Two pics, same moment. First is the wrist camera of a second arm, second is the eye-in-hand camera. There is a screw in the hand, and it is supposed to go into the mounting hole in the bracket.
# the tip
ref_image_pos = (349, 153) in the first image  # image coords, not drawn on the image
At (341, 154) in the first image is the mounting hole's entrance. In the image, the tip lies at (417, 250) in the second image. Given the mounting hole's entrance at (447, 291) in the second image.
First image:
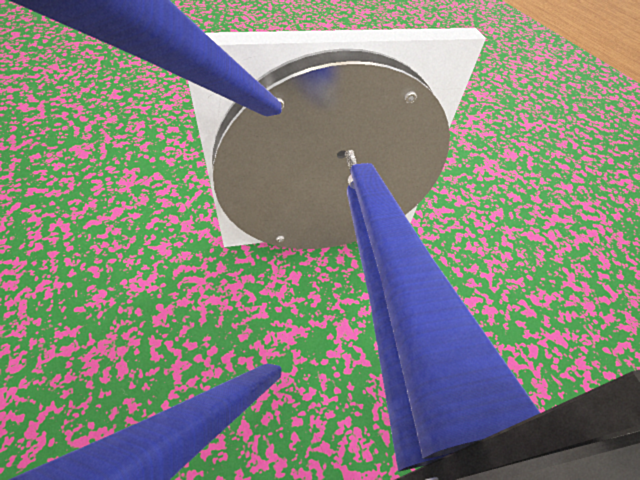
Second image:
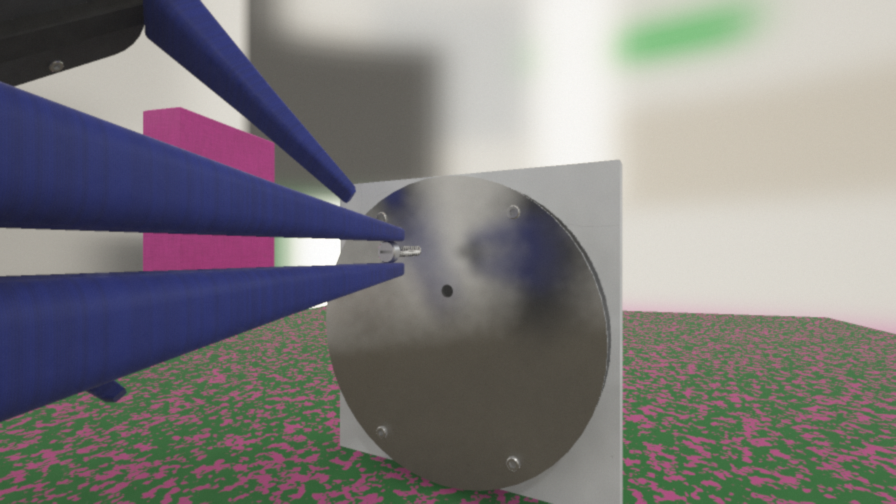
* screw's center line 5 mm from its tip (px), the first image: (351, 160)
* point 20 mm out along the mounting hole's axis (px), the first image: (351, 181)
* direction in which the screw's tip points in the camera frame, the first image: [-0.15, -0.81, 0.57]
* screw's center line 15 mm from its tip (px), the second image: (393, 251)
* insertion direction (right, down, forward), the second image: [0.46, 0.00, 0.89]
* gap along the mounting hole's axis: 19 mm
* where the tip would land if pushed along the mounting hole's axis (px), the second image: (440, 250)
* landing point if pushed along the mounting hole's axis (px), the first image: (339, 127)
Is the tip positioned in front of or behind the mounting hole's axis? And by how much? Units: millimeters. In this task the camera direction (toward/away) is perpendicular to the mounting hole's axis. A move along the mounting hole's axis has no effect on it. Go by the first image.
in front, 17 mm
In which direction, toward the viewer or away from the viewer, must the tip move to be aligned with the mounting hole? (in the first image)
away
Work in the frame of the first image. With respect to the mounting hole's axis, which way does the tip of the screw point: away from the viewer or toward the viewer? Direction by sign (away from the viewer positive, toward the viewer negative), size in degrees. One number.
0
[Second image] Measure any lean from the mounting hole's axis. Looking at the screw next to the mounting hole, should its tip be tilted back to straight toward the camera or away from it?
Its tip should be tilted back away from the camera.
